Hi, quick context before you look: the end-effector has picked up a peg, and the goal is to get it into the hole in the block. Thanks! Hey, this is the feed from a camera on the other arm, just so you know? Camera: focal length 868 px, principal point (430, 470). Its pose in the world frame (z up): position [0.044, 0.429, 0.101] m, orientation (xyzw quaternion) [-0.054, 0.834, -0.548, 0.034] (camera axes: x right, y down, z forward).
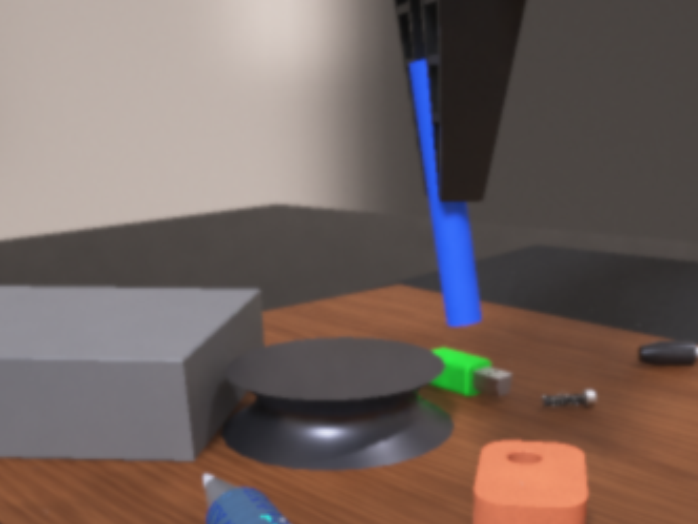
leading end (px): (464, 321)
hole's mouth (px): (524, 456)
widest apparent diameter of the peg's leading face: 35 px
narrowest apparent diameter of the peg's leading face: 7 px
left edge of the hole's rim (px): (507, 456)
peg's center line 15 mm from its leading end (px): (454, 250)
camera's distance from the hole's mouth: 20.3 cm
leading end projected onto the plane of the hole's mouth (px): (461, 463)
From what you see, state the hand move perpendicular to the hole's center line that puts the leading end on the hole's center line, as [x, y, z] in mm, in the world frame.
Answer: [-14.1, -5.8, 0.0]
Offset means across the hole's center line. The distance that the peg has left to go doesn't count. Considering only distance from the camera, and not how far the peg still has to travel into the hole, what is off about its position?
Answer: It is too close to the camera
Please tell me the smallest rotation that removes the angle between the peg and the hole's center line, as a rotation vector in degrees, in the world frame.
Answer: [-2, -9, 0]
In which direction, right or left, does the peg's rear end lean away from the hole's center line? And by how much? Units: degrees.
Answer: 9 degrees left
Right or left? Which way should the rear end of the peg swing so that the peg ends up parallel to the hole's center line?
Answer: right
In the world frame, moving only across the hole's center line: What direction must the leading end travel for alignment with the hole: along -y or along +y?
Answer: -y
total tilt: 9 degrees
